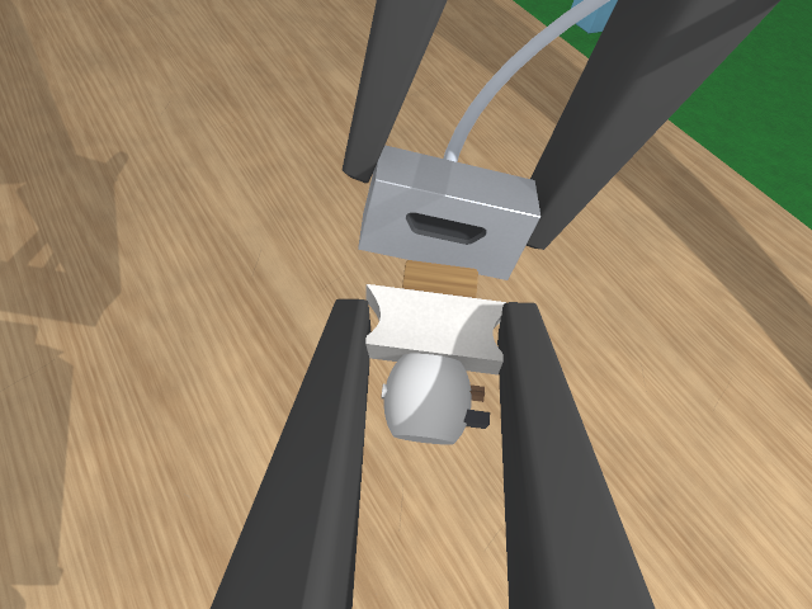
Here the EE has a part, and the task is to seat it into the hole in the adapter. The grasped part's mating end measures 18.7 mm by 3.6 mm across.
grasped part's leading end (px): [441, 267]
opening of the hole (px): [444, 229]
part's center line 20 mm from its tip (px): [433, 340]
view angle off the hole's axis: 40 degrees
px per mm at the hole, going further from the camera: 2.9
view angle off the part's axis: 64 degrees
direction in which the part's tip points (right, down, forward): [0.11, -0.92, 0.38]
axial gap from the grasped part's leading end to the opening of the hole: 10.9 mm
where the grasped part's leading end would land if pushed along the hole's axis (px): [441, 239]
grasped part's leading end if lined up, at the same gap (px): [444, 257]
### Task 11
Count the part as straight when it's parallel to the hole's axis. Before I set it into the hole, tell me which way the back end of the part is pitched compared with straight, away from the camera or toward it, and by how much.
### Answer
Away from the camera by 20°
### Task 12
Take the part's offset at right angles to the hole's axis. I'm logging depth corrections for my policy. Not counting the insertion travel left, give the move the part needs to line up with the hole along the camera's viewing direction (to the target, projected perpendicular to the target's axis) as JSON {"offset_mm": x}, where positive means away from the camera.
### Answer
{"offset_mm": -3.3}
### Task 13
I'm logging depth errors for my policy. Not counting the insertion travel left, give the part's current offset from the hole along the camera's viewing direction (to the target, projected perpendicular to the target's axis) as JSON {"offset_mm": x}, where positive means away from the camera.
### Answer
{"offset_mm": 3.3}
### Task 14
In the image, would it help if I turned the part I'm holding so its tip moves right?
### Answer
No
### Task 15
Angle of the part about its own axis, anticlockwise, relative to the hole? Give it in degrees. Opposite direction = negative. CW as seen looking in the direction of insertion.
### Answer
8
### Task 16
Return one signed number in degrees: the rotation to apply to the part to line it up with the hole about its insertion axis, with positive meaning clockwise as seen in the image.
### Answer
8
